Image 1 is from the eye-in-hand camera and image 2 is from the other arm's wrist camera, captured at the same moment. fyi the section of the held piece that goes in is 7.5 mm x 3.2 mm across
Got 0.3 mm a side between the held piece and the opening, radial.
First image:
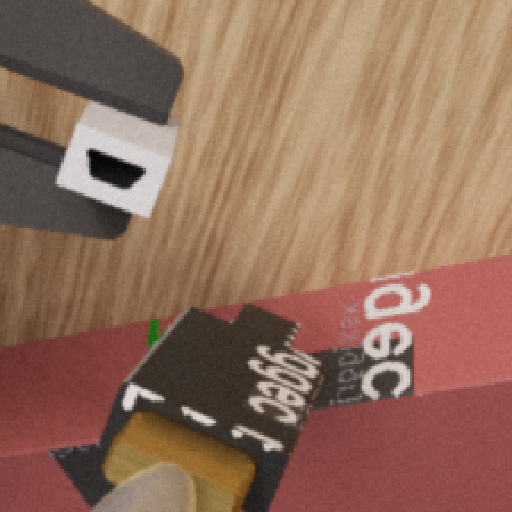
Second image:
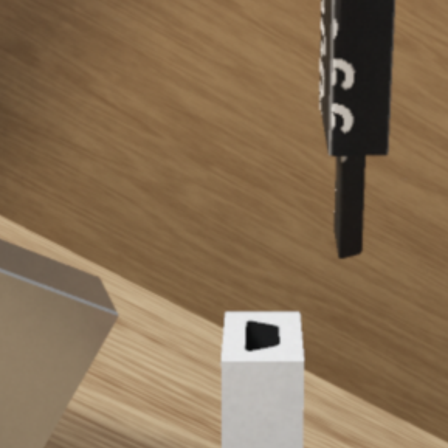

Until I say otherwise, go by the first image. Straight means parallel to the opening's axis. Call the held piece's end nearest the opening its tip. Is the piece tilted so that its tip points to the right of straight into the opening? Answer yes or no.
yes

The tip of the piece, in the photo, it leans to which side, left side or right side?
right

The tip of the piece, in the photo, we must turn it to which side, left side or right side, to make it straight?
left

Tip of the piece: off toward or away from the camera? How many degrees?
Away, 2°

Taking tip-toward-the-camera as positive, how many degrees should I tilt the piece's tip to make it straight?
2 degrees

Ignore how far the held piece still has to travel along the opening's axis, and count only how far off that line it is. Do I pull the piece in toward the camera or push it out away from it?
Pull it in toward the camera, 16 mm.

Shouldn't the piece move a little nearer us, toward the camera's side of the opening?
Yes

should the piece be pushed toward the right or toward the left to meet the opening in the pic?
toward the left

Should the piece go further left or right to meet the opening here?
left

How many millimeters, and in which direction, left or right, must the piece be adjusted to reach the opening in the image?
22 mm, left
